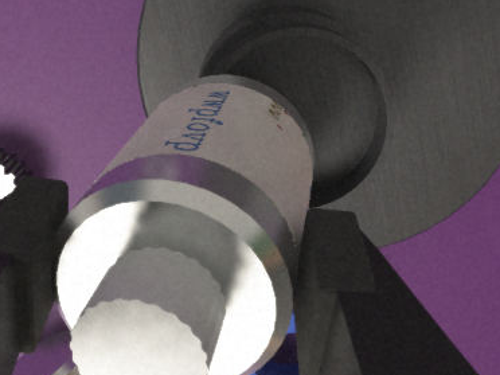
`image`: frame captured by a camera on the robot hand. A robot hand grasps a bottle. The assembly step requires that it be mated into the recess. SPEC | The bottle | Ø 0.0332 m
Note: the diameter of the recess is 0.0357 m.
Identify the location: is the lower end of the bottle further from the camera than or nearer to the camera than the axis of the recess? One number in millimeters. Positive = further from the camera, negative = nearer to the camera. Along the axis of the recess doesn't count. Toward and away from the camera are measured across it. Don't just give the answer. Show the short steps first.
Leading end at (229, 154), recess at (299, 125)
Gap along the axis ≈ 4.0 mm
Pushed straight in, it lands at (229, 148)
Its miss has a component of 8.9 px further from the camera
Scale that way ≈ 4.86 px/mm
Offset = 8.9 / 4.86 = 1.8 mm
Answer: 1.8
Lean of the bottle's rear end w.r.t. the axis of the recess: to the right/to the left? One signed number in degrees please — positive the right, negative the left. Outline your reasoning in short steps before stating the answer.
Leading end at (229, 154)
50 mm back along its center line: (167, 293)
If it were straight, that would be at (231, 264)
The difference has a component of 70.8 px to the left
At about 7.67 px/mm, that's 70.8 / 7.67 = 9.2 mm
Its rear end leans asin(9.2 / 50) = 11° that way, so its leading end points to the right
Answer: -11
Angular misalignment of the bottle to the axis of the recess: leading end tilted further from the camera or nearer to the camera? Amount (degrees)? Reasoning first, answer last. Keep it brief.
Leading end at (229, 154)
50 mm back along its center line: (167, 293)
If it were straight, that would be at (231, 264)
The difference has a component of 20.1 px further from the camera
At about 6.96 px/mm, that's 20.1 / 6.96 = 2.9 mm
Its rear end leans asin(2.9 / 50) = 3° that way, so its leading end points nearer to the camera
Answer: nearer, 3°
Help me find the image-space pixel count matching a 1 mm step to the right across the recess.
5.0
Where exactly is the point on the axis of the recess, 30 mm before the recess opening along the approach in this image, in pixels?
(318, 170)
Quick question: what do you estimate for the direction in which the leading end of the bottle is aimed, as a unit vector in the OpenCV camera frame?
[0.17, -0.32, 0.93]
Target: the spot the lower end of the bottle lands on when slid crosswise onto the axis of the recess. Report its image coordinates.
(301, 130)
